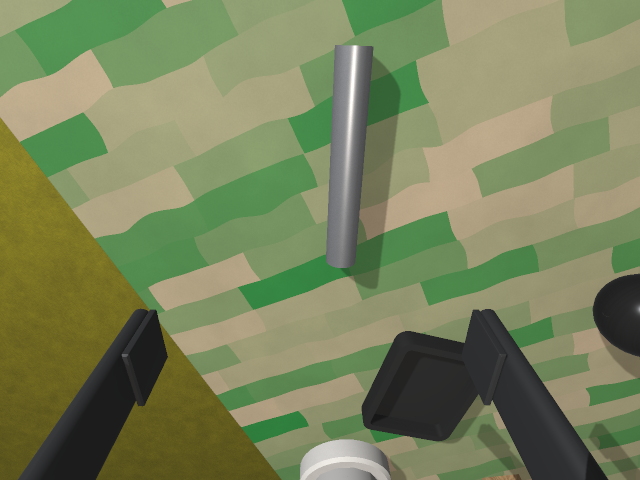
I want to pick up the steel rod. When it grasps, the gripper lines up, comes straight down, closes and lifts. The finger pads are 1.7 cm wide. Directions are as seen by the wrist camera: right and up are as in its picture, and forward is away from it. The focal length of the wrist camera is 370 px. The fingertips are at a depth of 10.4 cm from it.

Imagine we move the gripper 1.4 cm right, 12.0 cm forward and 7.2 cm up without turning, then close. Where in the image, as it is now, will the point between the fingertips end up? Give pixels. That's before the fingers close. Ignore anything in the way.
(341, 164)

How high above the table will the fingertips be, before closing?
0.9 cm

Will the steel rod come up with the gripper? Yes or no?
Yes
